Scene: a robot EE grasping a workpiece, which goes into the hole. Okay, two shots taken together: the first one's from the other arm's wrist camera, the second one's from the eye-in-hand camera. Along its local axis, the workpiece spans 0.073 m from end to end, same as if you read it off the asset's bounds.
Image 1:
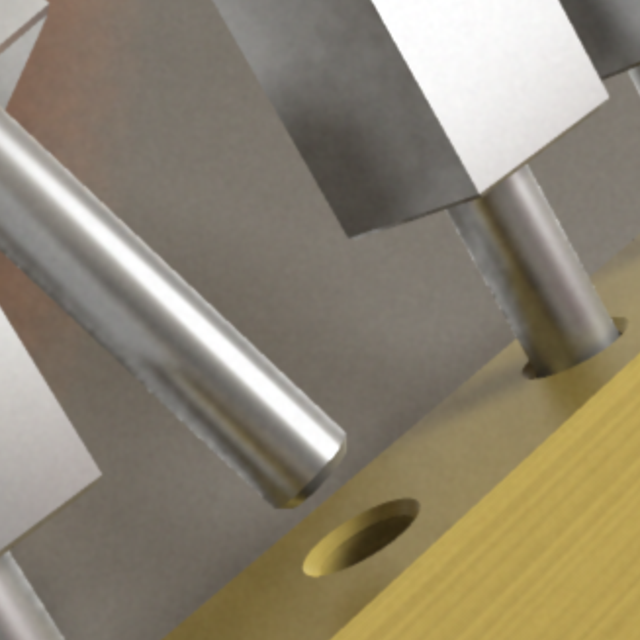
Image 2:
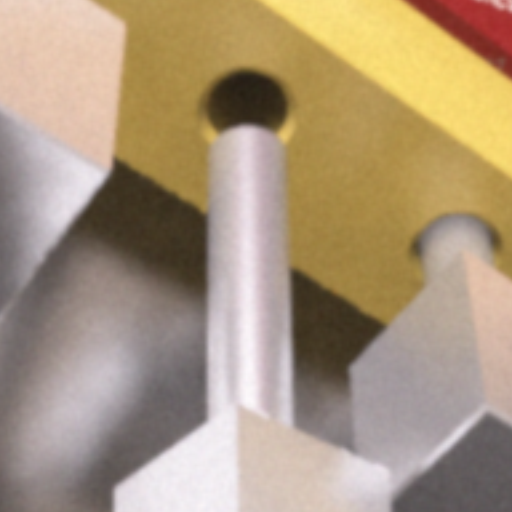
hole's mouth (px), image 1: [361, 536]
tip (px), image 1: [318, 479]
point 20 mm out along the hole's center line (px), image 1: [248, 344]
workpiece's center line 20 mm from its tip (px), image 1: [153, 323]
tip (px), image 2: [247, 147]
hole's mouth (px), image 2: [247, 113]
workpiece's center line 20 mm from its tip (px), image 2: [249, 287]
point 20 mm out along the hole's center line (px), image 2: [247, 207]
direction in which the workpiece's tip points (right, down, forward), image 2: [-0.01, -0.91, 0.42]
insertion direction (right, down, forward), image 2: [0.00, -0.74, 0.67]
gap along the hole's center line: 6.4 mm
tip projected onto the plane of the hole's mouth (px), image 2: [247, 119]
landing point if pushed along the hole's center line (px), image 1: [354, 539]
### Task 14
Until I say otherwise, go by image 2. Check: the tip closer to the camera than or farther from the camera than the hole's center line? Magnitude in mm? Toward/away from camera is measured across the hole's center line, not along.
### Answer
0.7 mm farther
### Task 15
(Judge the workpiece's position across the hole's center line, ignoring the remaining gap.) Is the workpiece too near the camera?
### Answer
No
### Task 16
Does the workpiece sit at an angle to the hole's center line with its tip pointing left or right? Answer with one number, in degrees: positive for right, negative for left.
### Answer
-0.4
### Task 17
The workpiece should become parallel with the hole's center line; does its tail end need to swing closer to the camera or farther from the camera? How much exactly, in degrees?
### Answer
17.5° closer
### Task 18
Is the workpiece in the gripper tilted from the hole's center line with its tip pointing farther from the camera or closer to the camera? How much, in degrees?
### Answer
17.5° closer
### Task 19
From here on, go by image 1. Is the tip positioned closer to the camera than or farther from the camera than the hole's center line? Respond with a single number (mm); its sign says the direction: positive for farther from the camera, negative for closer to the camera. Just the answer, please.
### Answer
0.3
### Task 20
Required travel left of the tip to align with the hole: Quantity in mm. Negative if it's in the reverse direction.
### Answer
-0.7
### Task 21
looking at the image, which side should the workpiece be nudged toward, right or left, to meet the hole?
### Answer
right
